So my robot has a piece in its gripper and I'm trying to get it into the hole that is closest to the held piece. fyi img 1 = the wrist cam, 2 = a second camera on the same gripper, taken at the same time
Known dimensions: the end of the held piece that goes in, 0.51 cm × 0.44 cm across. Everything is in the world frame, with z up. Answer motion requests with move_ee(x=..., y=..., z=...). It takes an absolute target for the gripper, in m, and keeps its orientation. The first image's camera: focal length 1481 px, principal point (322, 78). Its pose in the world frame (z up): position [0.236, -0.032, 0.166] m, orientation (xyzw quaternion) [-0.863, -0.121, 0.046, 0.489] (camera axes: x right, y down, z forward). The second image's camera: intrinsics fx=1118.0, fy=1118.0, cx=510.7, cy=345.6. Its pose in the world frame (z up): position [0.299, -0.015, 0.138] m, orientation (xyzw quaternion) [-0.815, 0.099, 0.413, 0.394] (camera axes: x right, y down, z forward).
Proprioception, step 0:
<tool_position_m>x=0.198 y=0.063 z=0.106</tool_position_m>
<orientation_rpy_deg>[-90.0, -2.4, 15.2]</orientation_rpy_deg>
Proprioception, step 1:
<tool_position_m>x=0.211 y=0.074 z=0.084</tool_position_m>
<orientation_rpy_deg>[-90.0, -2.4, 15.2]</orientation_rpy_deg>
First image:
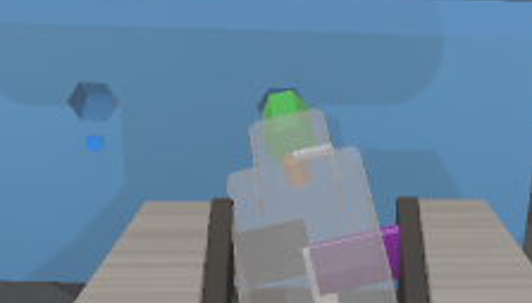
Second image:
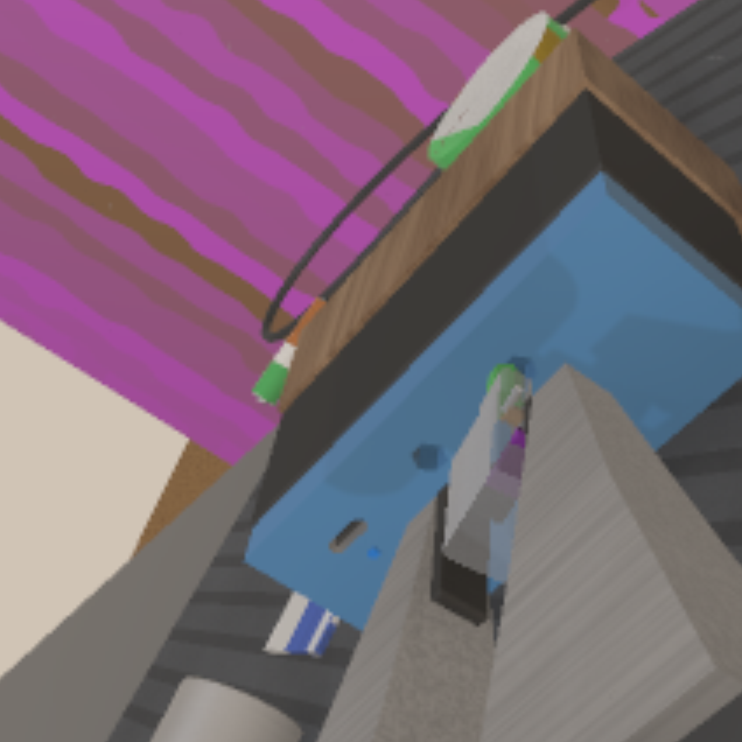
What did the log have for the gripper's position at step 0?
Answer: x=0.198 y=0.063 z=0.106

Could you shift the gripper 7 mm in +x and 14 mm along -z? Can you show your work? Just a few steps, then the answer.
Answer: Now at x=0.211 y=0.074 z=0.084
Move by x=0.007 y=0.000 z=-0.014
x: 0.211 + 0.007 = 0.218
y: 0.074 + 0.000 = 0.074
z: 0.084 - 0.014 = 0.070
Final answer: move_ee(x=0.218, y=0.074, z=0.070)
